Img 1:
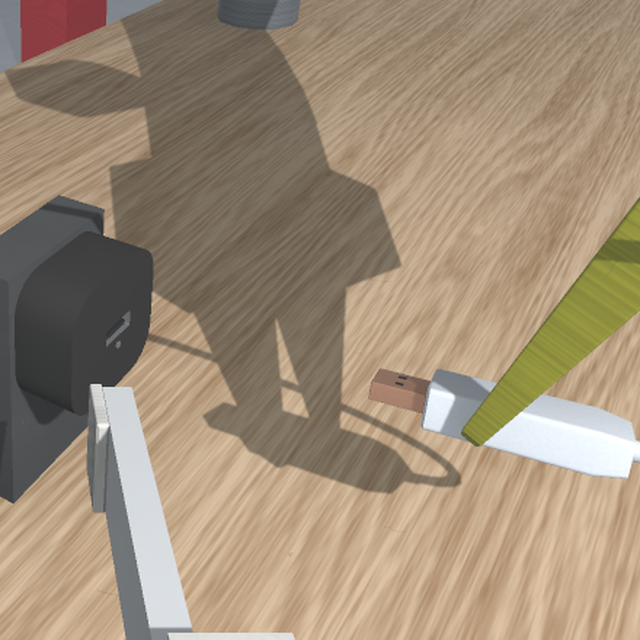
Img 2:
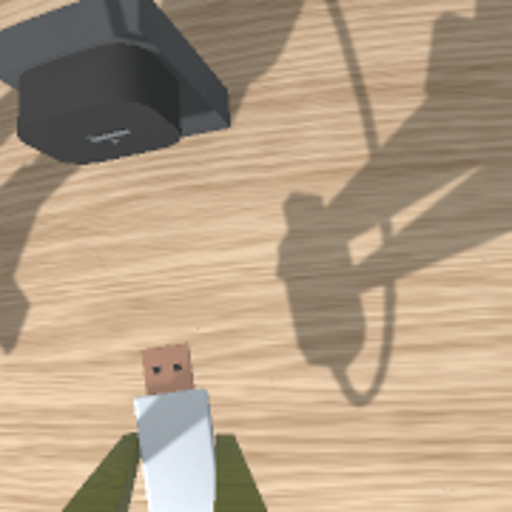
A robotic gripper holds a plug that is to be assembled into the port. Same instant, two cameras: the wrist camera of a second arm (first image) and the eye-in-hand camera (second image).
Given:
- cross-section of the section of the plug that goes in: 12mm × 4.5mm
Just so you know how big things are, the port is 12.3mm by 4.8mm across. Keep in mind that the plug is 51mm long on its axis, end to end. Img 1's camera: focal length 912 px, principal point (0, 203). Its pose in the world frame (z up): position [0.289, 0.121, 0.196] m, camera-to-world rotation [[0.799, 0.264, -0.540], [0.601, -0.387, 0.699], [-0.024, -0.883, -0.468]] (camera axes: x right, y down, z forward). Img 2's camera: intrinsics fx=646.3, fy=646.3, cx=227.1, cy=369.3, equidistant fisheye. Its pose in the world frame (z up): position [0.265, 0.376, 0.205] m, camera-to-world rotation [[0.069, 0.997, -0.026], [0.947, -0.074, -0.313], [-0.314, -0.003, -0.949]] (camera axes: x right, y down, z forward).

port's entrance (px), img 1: (118, 328)
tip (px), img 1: (373, 383)
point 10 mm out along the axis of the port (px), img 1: (152, 341)
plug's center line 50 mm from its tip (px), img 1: (623, 448)
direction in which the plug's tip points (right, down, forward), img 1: [-0.85, -0.18, 0.50]
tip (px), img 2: (165, 347)
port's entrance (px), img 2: (107, 134)
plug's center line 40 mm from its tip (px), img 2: (186, 504)
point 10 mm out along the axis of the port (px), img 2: (108, 167)
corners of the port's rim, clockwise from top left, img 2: (84, 136), (122, 127), (130, 132), (92, 142)
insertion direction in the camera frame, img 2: [-0.07, -1.00, 0.03]
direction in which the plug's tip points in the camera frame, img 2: [-0.14, -0.98, 0.11]
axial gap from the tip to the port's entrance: 6.15 cm
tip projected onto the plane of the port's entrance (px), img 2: (153, 122)
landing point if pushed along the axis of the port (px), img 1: (145, 300)
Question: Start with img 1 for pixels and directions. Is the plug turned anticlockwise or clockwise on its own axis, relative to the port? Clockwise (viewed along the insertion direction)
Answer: clockwise
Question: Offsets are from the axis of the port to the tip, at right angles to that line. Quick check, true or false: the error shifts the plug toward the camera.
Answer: False
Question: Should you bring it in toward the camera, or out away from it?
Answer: In toward the camera
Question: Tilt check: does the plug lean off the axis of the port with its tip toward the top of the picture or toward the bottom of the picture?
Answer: down
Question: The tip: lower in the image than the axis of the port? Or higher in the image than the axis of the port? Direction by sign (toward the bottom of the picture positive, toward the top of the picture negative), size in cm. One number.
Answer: -0.96
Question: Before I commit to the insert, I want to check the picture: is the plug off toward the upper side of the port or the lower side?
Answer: It's off toward the upper side in the picture.
